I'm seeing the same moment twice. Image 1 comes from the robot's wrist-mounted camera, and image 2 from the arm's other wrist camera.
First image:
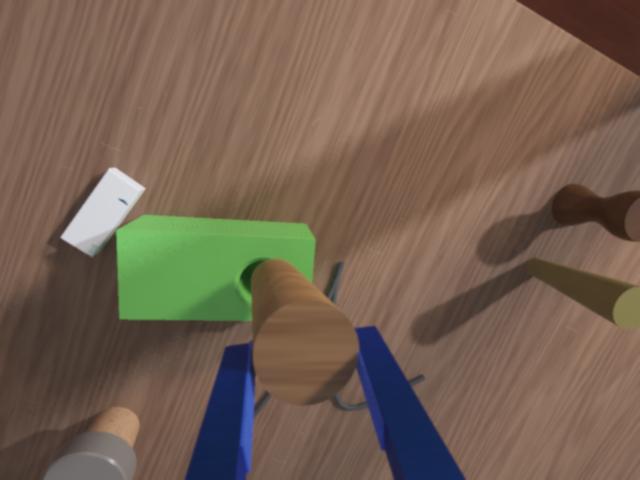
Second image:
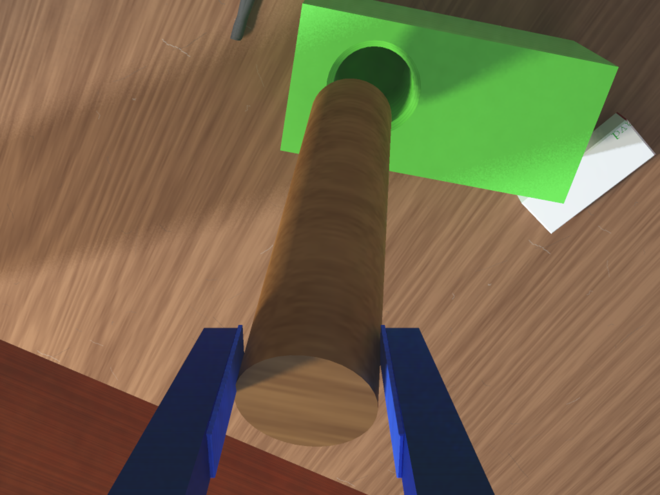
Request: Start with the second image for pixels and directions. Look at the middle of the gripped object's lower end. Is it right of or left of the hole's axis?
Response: left
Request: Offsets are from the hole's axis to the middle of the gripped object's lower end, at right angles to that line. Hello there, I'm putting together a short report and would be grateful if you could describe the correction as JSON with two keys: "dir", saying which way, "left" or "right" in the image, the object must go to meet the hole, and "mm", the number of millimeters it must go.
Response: {"dir": "right", "mm": 6.3}
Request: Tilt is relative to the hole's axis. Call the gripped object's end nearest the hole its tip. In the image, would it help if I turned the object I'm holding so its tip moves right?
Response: No
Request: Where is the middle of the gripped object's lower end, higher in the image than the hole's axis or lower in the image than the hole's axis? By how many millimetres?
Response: lower, 4.6 mm
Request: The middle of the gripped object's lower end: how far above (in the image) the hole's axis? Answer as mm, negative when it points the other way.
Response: -4.6
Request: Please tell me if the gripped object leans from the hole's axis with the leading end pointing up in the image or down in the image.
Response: up
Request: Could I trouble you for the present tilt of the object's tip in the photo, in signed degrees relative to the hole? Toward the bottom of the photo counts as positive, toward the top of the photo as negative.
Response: -10°
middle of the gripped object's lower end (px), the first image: (275, 282)
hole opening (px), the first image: (263, 284)
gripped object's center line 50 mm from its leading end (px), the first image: (285, 305)
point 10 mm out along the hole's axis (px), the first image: (263, 291)
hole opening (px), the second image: (373, 89)
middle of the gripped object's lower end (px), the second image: (351, 116)
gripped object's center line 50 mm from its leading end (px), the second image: (334, 222)
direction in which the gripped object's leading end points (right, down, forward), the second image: [0.10, -0.62, 0.78]
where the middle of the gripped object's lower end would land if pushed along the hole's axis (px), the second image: (351, 104)
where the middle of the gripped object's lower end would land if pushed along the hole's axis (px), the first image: (274, 274)
